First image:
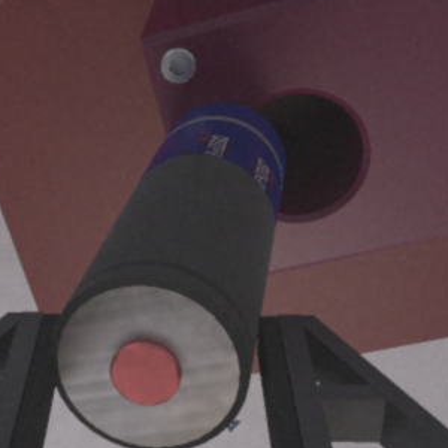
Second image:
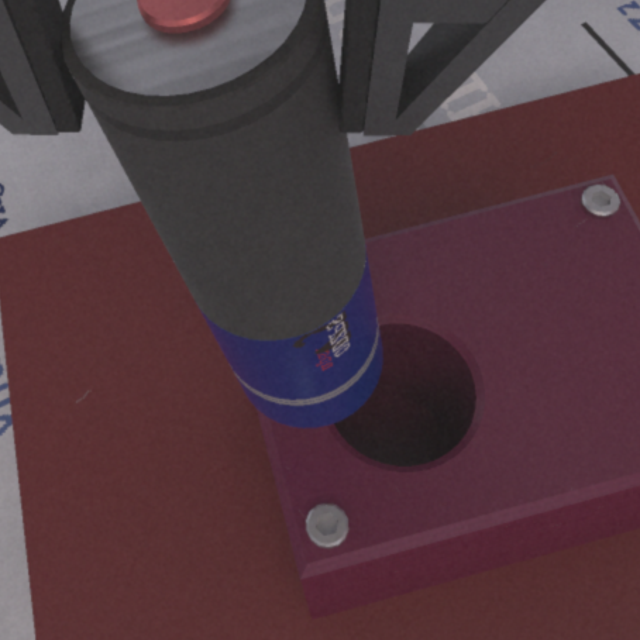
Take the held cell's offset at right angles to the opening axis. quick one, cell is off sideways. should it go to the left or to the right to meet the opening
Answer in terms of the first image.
to the right
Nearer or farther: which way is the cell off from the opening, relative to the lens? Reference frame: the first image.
Nearer
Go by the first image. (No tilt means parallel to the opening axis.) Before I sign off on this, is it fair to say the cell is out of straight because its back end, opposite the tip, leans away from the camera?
No
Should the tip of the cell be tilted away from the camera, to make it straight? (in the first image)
No
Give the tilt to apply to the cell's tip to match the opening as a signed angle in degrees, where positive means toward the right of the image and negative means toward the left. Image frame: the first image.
-6°
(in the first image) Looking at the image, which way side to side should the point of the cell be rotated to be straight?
Left
